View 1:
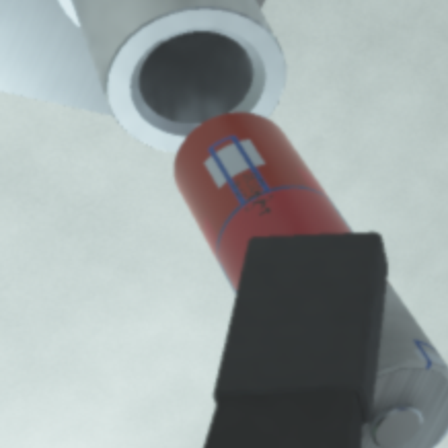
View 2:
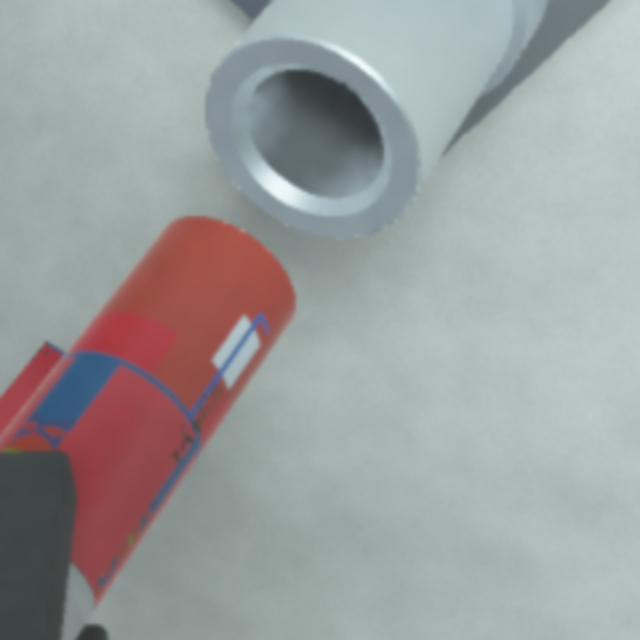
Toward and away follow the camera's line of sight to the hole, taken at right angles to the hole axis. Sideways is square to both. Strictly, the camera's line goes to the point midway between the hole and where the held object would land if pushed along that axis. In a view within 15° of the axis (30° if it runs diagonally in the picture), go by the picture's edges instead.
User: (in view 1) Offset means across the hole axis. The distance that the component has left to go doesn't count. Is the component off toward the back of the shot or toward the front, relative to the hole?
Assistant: Toward the front

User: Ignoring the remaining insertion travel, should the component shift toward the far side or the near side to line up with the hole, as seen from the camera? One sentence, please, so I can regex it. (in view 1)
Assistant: It should shift toward the far side.

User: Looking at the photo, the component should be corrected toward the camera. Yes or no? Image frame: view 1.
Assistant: No

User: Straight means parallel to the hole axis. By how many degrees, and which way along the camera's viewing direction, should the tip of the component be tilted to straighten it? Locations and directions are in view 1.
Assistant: 6° toward the camera

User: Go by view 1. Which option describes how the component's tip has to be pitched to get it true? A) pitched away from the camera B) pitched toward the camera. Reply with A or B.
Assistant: B

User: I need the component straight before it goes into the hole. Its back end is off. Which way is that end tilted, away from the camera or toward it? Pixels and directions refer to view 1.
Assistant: Toward the camera.

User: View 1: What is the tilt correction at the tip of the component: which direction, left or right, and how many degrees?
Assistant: Right, 4°

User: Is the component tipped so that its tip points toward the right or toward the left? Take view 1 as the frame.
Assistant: Its tip points toward the left.
